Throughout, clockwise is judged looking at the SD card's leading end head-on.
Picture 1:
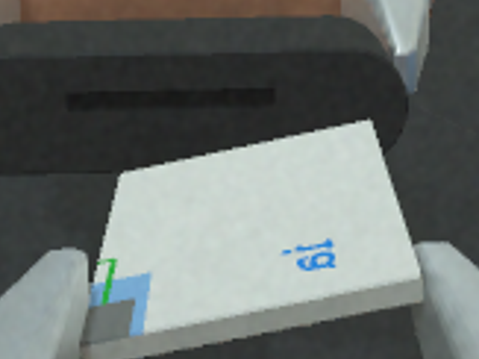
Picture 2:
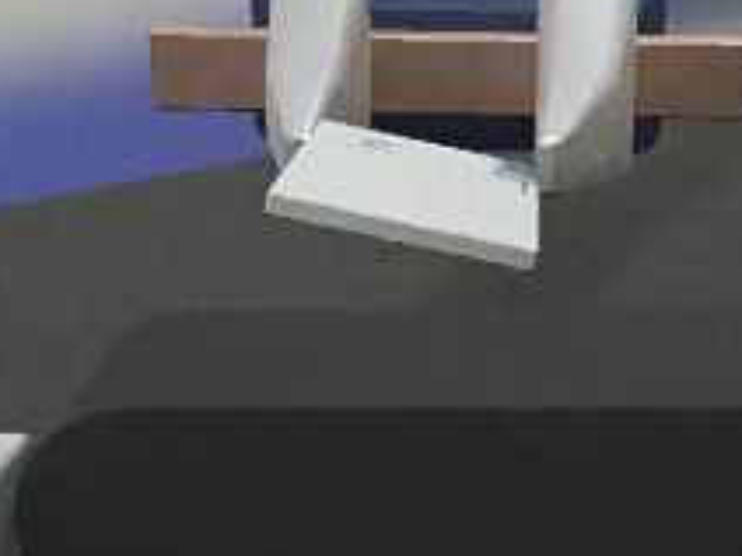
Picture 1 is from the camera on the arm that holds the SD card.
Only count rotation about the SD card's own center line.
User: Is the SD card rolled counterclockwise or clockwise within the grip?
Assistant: clockwise

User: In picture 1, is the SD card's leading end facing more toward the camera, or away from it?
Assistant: away
